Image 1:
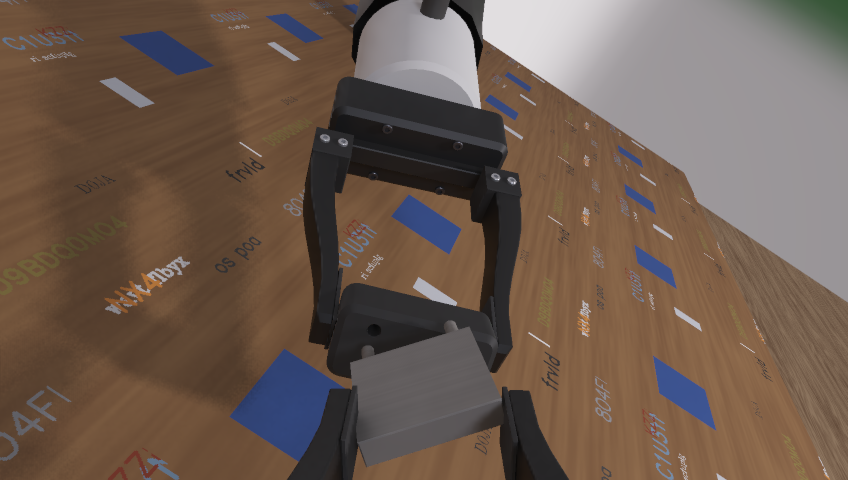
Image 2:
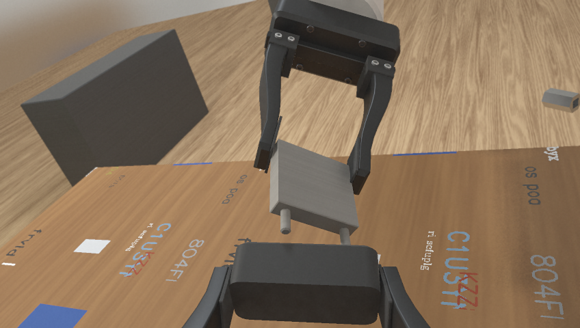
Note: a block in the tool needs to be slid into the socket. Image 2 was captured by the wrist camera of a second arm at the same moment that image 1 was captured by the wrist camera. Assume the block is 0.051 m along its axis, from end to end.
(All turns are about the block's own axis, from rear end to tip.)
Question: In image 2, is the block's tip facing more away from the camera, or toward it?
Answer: Toward
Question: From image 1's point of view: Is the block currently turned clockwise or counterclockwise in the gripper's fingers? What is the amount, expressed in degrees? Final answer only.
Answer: Counterclockwise, 14 deg
